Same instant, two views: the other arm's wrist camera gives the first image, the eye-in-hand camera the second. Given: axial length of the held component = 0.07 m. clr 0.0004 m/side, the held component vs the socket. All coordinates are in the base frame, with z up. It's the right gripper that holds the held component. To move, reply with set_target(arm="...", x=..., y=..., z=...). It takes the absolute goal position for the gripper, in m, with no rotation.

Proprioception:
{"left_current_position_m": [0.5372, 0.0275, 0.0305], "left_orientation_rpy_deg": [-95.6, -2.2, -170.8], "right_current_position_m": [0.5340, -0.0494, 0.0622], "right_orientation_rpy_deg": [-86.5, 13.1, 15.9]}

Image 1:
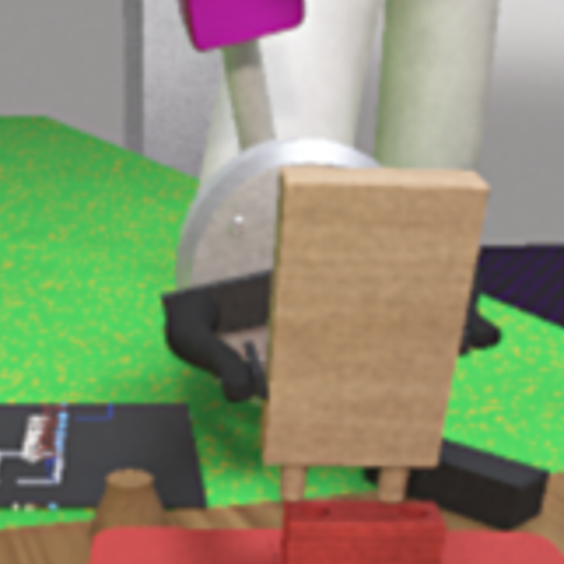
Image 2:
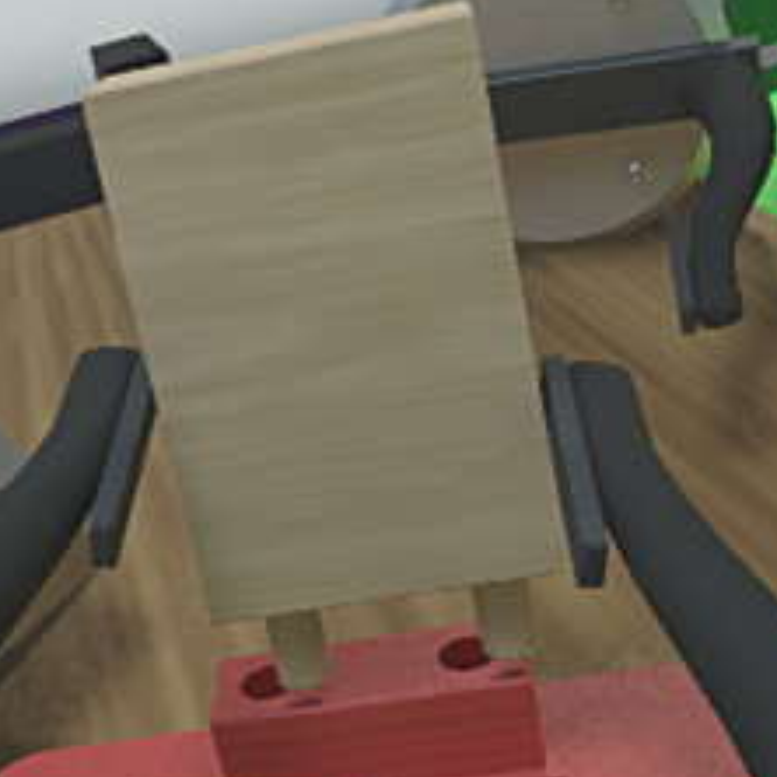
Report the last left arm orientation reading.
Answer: [-95.6, -2.2, -170.8]
